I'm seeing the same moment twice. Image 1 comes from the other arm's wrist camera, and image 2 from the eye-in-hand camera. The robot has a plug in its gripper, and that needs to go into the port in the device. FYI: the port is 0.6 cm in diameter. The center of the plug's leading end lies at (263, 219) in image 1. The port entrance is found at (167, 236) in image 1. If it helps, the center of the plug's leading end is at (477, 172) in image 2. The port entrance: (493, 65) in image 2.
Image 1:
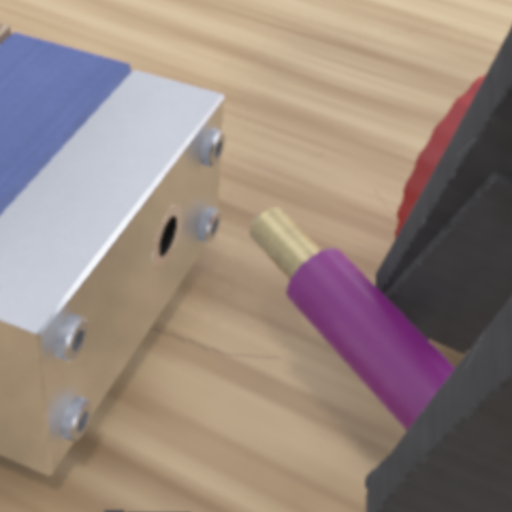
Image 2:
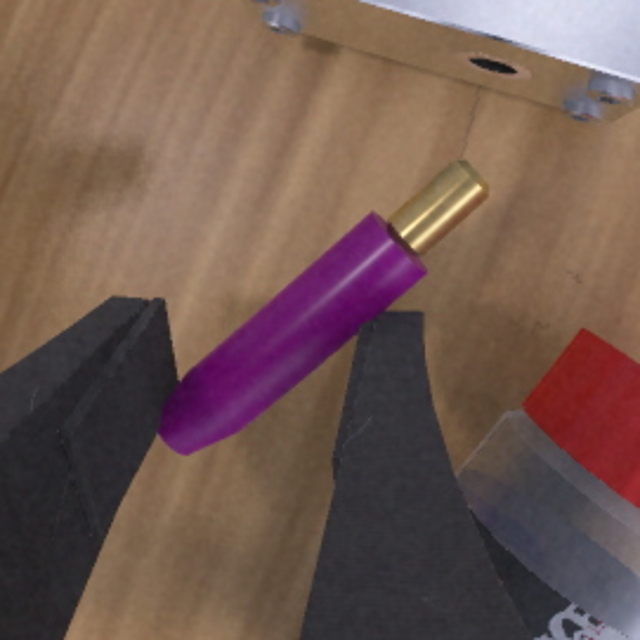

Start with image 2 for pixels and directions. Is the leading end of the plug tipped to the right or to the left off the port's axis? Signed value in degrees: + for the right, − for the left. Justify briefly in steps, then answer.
Leading end at (477, 172)
30 mm back along its center line: (270, 353)
If it were straight, that would be at (399, 441)
The difference has a component of 150.0 px to the left
At about 9.38 px/mm, that's 150.0 / 9.38 = 16.0 mm
Its back end leans asin(16.0 / 30) = 32° that way, so its leading end points to the right
Answer: +32

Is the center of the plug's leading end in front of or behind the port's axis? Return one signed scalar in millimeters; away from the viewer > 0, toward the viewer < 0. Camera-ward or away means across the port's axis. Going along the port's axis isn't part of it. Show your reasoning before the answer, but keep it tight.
Image 2: leading end at (477, 172), port at (493, 65)
Image 1: leading end at (263, 219), port at (167, 236)
Let g be the gap along the axis, d the offset away from image 2's camera, and s the offset to the right in image 2
s ≈ 1.5 mm
In image 2 it looks 11.3 mm out along the axis: 0.98 g + 0.22 d = 11.3
In image 1 it looks -5.9 mm across the axis (down is positive): 0.67 d - 0.75 s = -5.9
Solving: g = 13.1 mm, d = -7.1 mm
Answer: -7.1

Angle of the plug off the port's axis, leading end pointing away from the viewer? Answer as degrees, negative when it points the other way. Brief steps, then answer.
If it were straight, the plug would be seen about 85° from end-on
It's seen about 89° from end-on
Its back end leans 89 - 85 = 4° away from the viewer, so its leading end points toward the viewer
Answer: -4
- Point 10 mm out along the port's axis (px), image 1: (234, 258)
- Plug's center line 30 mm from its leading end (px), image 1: (417, 385)
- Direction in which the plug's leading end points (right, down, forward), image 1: [-0.52, -0.59, 0.62]
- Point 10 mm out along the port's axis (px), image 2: (470, 147)
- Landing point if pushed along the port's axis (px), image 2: (510, 55)
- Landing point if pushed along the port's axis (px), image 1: (171, 190)

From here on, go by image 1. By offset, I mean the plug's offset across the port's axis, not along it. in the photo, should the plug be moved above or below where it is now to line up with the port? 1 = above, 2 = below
2

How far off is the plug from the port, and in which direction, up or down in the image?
6.0 mm up
